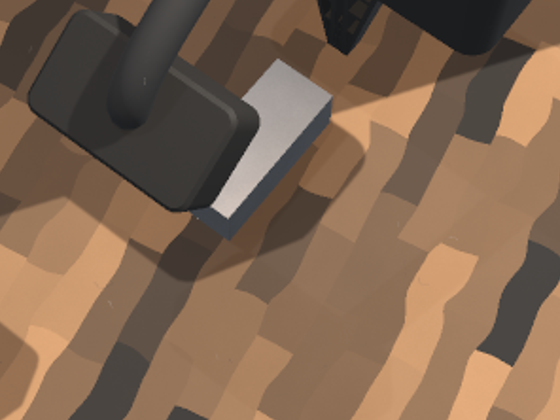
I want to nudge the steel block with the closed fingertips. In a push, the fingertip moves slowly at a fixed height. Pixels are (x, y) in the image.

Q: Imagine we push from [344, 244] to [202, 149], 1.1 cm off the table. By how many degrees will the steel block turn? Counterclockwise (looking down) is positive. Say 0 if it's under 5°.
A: -49
